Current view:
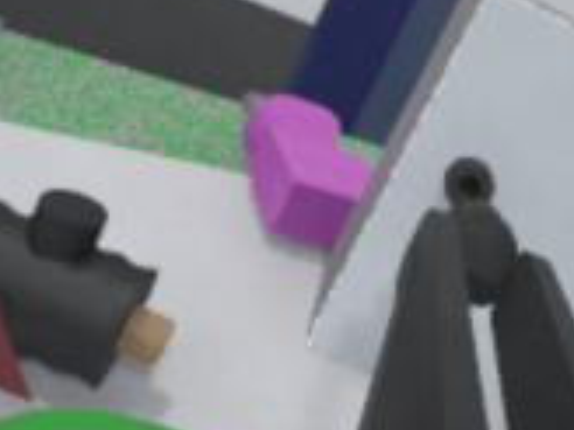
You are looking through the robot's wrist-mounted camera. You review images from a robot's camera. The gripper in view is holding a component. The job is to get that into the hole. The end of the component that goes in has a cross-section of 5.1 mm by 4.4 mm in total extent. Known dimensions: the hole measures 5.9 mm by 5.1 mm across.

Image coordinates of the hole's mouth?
(469, 188)
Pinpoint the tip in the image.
(483, 212)
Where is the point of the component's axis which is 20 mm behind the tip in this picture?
(476, 246)
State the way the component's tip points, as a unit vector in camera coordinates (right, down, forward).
[0.11, -0.23, 0.97]
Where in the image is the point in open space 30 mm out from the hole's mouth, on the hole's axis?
(479, 241)
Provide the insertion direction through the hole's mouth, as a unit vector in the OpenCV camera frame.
[-0.03, -0.29, 0.96]
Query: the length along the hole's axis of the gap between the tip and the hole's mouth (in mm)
18.8
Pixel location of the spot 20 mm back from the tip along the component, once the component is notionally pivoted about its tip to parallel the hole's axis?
(492, 252)
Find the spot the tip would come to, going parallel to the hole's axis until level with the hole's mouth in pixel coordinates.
(477, 181)
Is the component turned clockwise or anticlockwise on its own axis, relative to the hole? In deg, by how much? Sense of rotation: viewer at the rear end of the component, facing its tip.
Hard to tell from this view: probably between 24° clockwise and 13° anticlockwise. I'd look again from closer, or from another side.
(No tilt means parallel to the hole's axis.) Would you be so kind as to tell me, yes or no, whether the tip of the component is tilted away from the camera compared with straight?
Yes
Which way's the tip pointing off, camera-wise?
Away from the camera.
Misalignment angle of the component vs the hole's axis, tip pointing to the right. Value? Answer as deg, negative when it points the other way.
7
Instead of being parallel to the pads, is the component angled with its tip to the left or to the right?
Right
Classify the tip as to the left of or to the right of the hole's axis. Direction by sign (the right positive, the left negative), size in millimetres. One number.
1.8
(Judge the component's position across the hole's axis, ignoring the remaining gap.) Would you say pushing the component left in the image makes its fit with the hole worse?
No
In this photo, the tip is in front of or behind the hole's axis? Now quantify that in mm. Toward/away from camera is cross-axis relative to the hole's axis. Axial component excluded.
1.2 mm in front
